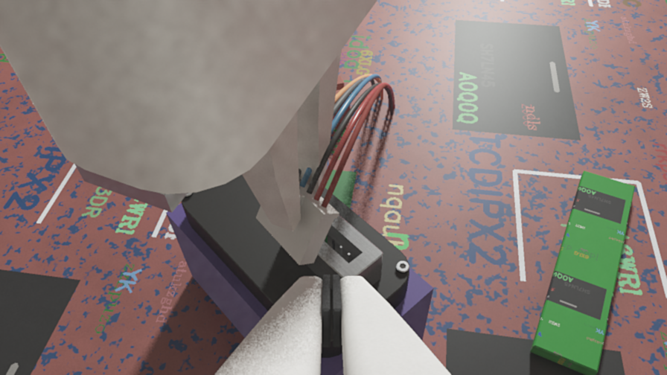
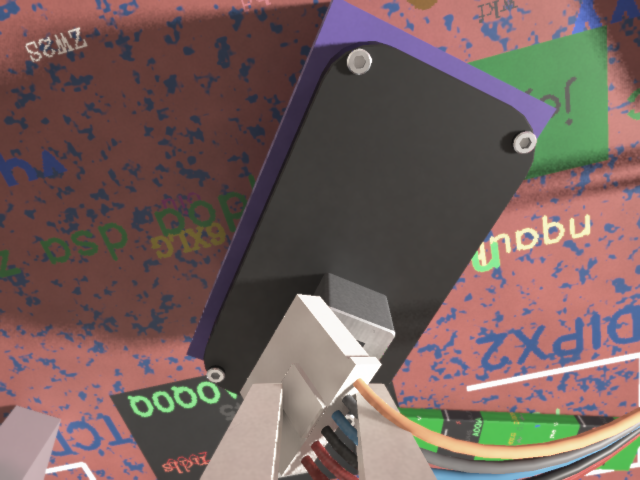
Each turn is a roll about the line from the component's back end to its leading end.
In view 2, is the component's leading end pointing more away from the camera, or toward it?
Away
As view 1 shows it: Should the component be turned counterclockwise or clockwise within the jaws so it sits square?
Counterclockwise
